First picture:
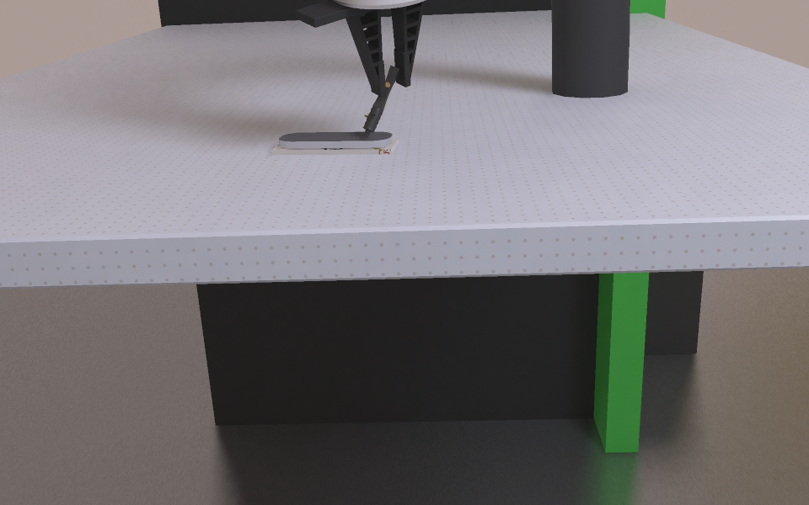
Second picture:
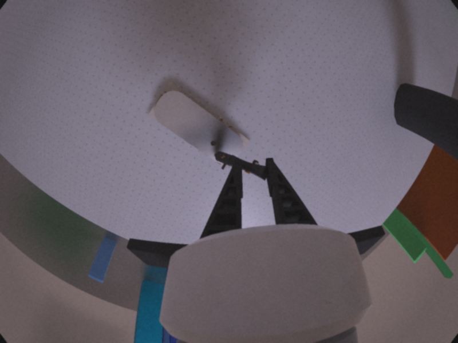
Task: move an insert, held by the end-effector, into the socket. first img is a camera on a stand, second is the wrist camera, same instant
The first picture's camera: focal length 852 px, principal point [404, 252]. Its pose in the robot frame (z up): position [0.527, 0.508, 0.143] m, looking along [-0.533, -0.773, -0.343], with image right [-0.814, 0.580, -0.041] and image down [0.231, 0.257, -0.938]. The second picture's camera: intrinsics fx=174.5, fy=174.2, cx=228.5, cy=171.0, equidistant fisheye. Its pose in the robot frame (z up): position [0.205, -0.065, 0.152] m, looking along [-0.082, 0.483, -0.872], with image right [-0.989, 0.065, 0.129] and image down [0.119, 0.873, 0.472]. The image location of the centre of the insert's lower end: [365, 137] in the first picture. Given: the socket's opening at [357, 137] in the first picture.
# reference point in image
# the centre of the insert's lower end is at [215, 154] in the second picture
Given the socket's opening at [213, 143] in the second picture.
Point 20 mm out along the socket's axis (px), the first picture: [355, 110]
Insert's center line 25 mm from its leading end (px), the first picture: [379, 105]
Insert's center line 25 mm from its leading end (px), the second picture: [234, 162]
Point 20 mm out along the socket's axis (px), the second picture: [214, 151]
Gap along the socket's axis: 2 mm
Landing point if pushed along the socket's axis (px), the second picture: [215, 154]
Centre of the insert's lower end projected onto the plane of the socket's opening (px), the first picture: [365, 139]
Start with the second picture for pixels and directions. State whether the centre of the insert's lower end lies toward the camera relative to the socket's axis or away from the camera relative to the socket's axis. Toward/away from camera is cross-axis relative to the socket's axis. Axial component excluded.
Away
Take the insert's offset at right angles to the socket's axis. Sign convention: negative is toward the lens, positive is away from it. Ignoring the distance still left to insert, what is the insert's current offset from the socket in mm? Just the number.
10
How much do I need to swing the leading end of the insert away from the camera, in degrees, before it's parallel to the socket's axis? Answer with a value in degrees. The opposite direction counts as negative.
-1
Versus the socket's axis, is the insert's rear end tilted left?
No
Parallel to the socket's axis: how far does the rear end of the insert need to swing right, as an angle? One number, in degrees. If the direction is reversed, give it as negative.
-34
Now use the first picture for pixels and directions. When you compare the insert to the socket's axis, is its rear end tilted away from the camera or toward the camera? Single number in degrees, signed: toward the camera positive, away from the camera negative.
-22
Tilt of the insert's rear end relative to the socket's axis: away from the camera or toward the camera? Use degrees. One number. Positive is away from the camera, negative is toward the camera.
+22
